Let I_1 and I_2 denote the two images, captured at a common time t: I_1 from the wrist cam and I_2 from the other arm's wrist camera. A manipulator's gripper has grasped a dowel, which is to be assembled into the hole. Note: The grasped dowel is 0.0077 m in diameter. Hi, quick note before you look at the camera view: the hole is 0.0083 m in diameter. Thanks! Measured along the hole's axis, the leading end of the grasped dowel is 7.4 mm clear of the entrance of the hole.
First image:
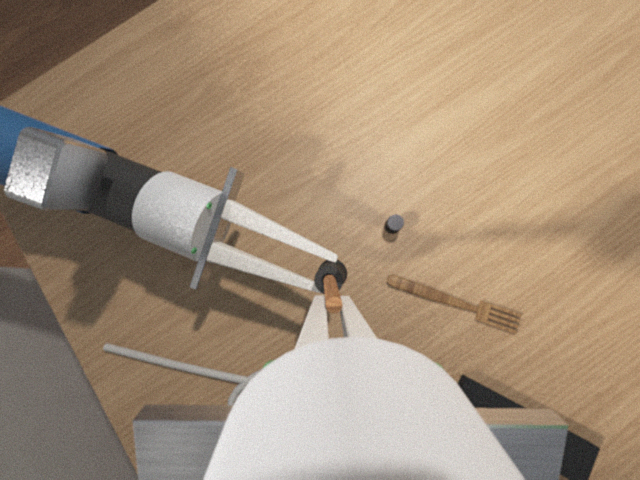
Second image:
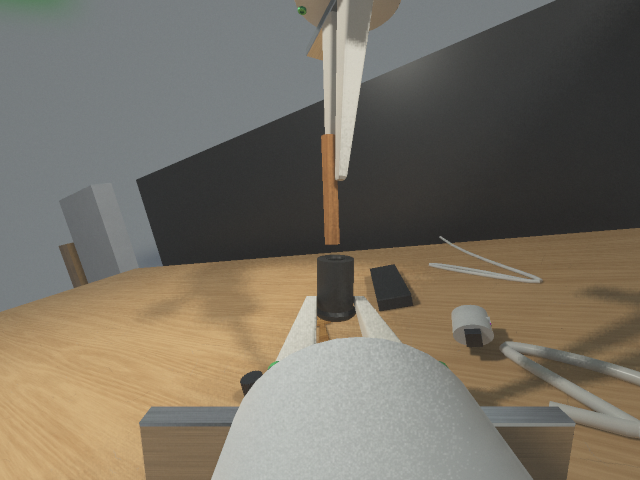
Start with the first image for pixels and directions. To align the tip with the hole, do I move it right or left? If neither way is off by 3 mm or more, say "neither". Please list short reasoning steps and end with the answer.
Tip at (329, 280), hole at (328, 280)
Gap along the axis ≈ 7.4 mm
Pushed straight in, it lands at (330, 278)
Its miss has a component of 2.2 px right
Scale that way ≈ 1.5 px/mm
Offset = 2.2 / 1.5 = 1.5 mm
=> neither
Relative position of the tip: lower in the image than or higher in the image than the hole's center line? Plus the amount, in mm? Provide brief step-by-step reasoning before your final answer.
Tip at (329, 280), hole at (328, 280)
Gap along the axis ≈ 7.4 mm
Pushed straight in, it lands at (330, 278)
Its miss has a component of 1.9 px up in the image
Scale that way ≈ 1.49 px/mm
Offset = 1.9 / 1.49 = 1.3 mm
=> higher, 1.3 mm
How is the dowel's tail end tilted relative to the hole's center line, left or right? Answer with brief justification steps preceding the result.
Tip at (329, 280)
50 mm back along its center line: (333, 301)
If it were straight, that would be at (319, 300)
The difference has a component of 14.5 px right
At about 2.08 px/mm, that's 14.5 / 2.08 = 7.0 mm
Its tail end leans asin(7.0 / 50) = 8° that way, so its tip points left
=> right
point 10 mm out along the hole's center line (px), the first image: (326, 283)
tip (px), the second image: (332, 244)
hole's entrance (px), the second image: (335, 258)
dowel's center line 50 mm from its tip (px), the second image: (329, 148)
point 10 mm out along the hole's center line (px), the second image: (335, 239)
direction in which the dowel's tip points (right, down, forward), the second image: [0.04, 1.00, 0.03]
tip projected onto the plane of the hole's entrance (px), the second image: (332, 258)
